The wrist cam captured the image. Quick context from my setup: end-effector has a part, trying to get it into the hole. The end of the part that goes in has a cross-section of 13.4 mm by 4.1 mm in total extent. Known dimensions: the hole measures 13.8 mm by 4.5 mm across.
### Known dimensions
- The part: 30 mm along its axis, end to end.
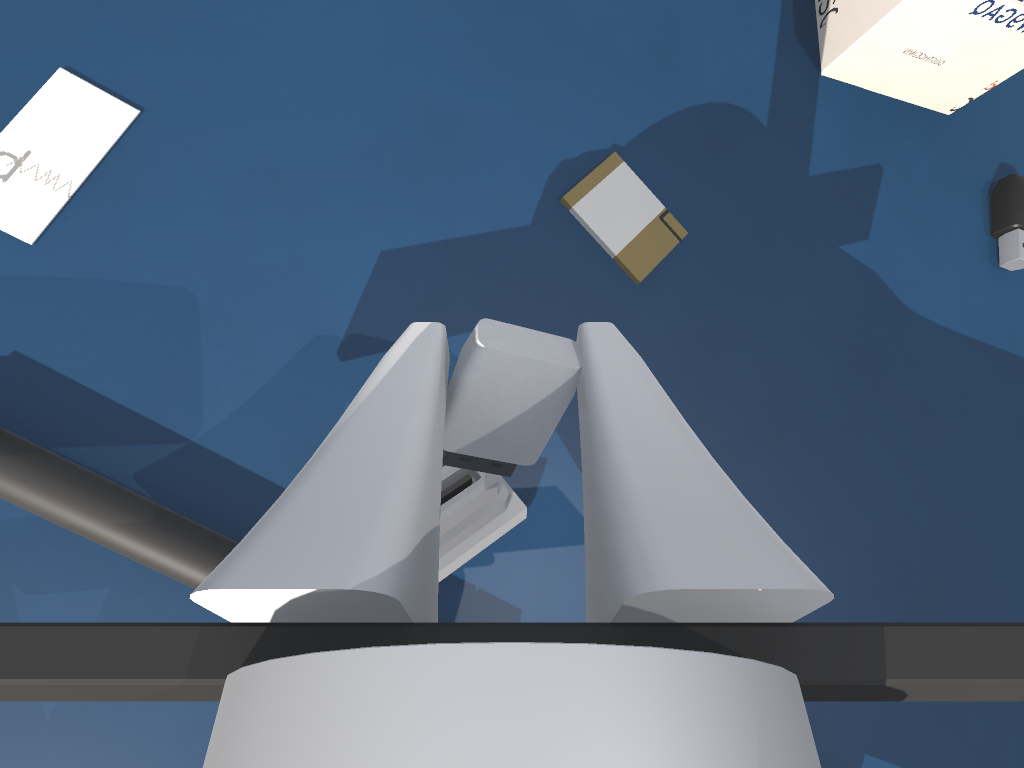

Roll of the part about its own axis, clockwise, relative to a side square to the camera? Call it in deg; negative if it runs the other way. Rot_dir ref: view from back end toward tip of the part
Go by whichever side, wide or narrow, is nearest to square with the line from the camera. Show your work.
Across its tip, its midline runs from (441, 456) to (510, 469)
Square to the camera, that would run from (443, 448) to (509, 478)
So it's rolled about 18° counterclockwise
So: -18

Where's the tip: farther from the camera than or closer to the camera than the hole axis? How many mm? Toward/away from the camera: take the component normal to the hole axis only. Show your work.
Tip at (476, 463), hole at (448, 488)
Gap along the axis ≈ 13.9 mm
Pushed straight in, it lands at (480, 494)
Its miss has a component of 11.5 px closer to the camera
Scale that way ≈ 4.45 px/mm
Offset = 11.5 / 4.45 = 2.6 mm
So: 2.6 mm closer

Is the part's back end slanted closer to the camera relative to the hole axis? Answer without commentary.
no

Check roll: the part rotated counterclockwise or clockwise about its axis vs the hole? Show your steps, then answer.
Across its tip, its midline runs from (441, 456) to (510, 469)
Matched to the hole, that would run from (447, 475) to (503, 451)
So it's rolled about 37° clockwise
So: clockwise

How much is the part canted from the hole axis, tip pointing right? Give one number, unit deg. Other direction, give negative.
-21

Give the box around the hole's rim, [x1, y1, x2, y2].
[414, 462, 482, 515]

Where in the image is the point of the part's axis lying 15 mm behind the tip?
(501, 409)

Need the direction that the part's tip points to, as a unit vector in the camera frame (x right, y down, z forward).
[-0.32, 0.70, 0.64]

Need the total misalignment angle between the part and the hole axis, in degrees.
22
